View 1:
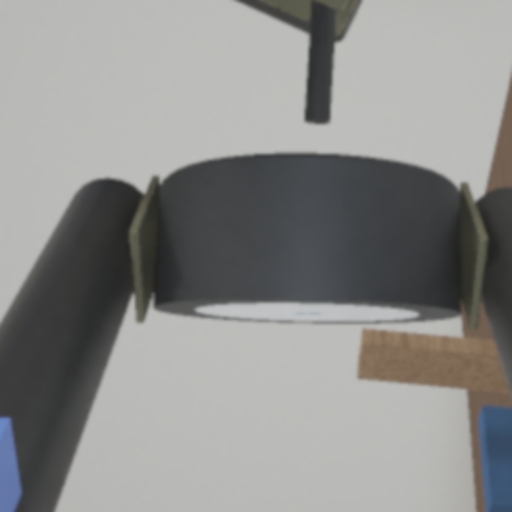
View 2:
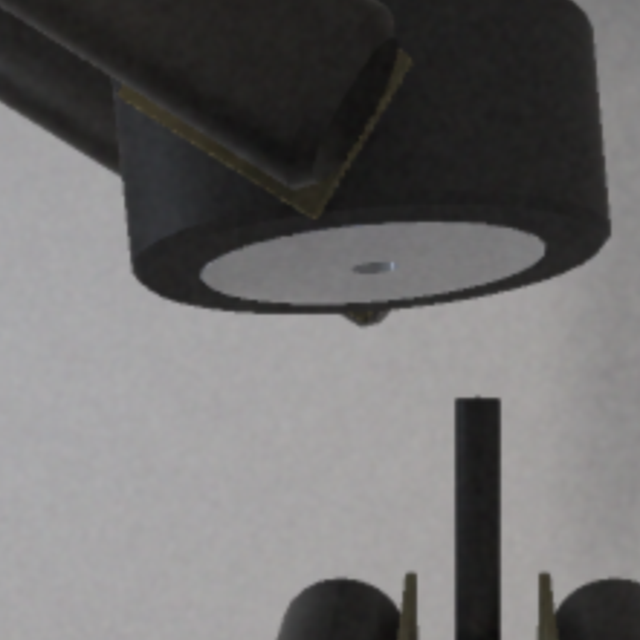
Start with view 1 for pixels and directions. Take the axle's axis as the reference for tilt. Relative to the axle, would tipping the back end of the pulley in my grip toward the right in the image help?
No
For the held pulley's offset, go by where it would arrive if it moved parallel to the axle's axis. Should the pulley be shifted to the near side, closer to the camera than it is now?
No
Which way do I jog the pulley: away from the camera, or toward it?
away
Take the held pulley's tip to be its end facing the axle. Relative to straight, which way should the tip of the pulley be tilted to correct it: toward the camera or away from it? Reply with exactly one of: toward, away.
toward
